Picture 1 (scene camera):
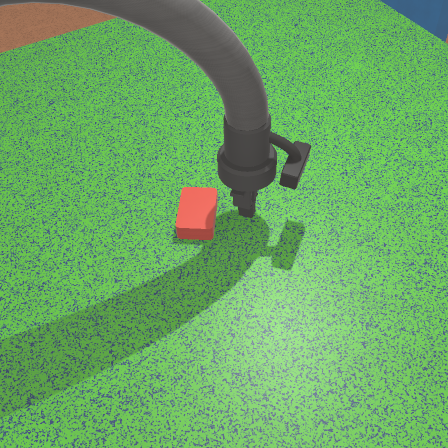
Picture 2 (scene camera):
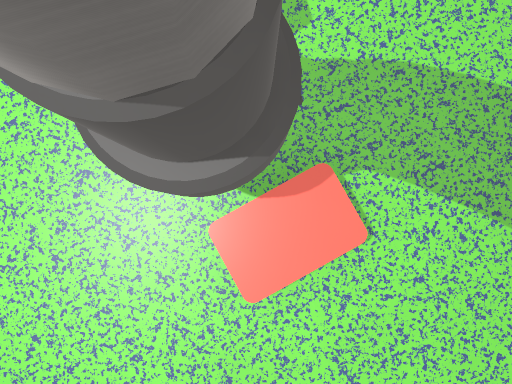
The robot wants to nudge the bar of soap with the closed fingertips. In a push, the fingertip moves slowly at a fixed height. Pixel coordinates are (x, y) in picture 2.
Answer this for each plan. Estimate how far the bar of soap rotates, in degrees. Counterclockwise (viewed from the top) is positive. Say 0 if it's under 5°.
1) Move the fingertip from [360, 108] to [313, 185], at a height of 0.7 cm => 0
